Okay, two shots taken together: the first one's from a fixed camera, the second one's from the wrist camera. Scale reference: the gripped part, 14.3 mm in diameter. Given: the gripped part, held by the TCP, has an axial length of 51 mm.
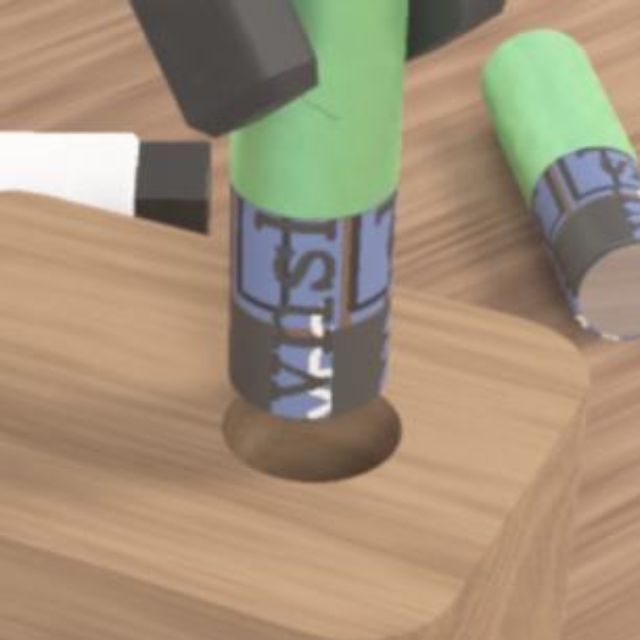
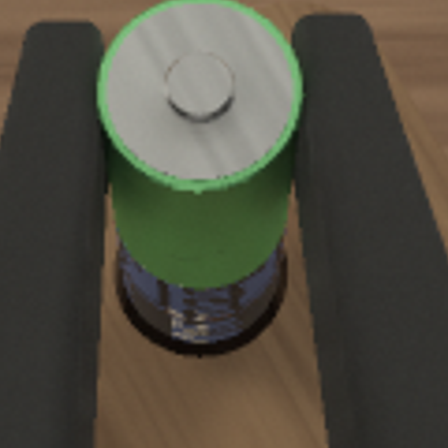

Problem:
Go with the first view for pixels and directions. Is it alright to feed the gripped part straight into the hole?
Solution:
Yes. It's lined up and straight, so guide it straight in.
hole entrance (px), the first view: (311, 427)
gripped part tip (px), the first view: (307, 374)
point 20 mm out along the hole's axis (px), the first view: (317, 242)
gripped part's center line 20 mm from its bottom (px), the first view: (313, 184)
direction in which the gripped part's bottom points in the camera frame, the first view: [0.02, 0.78, 0.62]
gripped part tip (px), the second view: (201, 266)
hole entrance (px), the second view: (200, 271)
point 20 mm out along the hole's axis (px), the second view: (201, 215)
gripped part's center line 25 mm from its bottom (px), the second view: (200, 190)
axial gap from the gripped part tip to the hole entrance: 5.5 mm
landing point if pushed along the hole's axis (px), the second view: (200, 280)
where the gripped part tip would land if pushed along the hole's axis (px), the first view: (306, 423)
